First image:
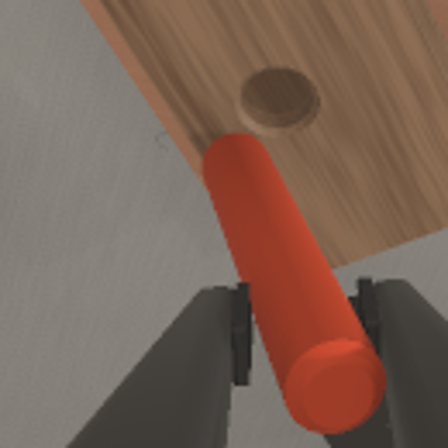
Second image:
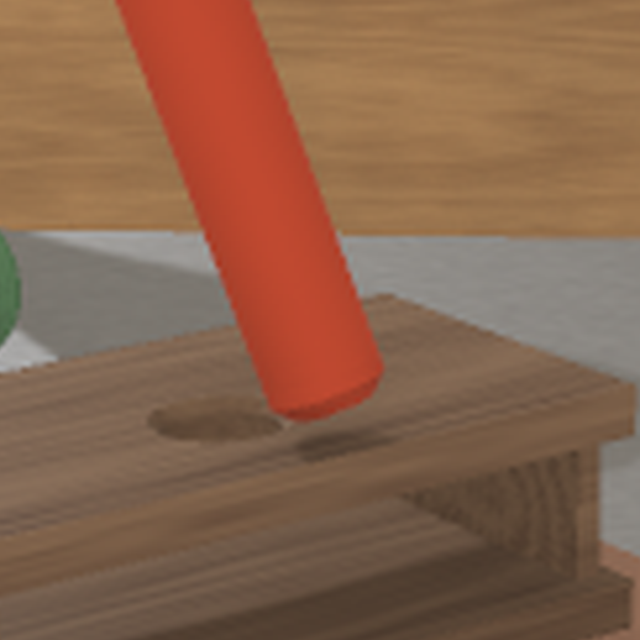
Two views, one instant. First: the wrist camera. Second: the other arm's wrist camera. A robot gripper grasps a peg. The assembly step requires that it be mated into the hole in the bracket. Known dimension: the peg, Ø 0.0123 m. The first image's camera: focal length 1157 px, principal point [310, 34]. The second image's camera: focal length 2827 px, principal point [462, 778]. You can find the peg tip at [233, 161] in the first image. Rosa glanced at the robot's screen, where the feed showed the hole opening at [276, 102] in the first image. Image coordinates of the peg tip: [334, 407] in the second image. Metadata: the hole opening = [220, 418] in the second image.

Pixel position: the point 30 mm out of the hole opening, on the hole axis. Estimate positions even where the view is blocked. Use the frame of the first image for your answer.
[278, 214]
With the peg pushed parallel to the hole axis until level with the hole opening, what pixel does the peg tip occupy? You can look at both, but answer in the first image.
[234, 151]
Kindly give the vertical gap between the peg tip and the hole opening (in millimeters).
3
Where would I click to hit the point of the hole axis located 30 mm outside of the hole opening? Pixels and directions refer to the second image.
[206, 127]
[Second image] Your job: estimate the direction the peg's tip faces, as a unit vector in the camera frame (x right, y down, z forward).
[0.34, 0.90, 0.28]
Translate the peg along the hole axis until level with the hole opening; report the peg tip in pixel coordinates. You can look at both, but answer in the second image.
[335, 434]
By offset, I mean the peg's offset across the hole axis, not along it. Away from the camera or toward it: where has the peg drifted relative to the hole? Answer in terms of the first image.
Away from it
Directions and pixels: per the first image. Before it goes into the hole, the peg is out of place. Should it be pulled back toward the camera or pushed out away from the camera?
Pulled back
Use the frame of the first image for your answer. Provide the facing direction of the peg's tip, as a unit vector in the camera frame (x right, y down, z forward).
[-0.22, -0.24, 0.95]
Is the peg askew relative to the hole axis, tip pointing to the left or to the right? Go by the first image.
left
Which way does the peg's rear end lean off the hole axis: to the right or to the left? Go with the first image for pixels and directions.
right
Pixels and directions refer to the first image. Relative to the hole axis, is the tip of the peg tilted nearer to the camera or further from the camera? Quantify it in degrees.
18° further
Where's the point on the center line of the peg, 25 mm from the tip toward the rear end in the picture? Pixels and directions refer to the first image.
[258, 215]
